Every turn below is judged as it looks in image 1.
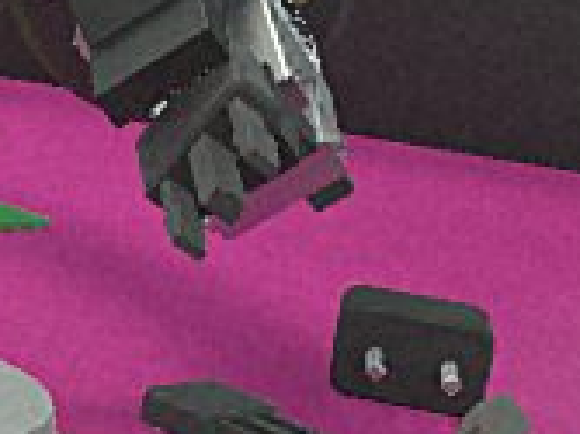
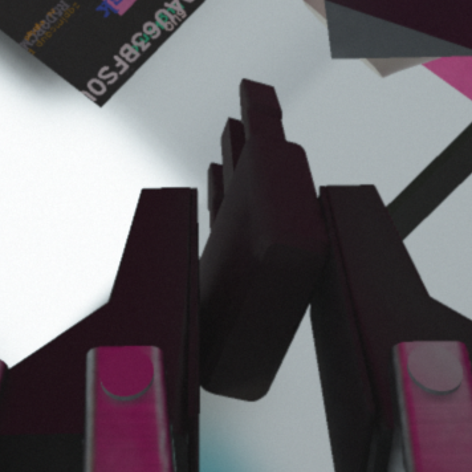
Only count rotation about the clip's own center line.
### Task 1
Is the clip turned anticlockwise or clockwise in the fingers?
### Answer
Anticlockwise
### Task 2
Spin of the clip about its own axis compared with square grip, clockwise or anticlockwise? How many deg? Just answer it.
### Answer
18° anticlockwise
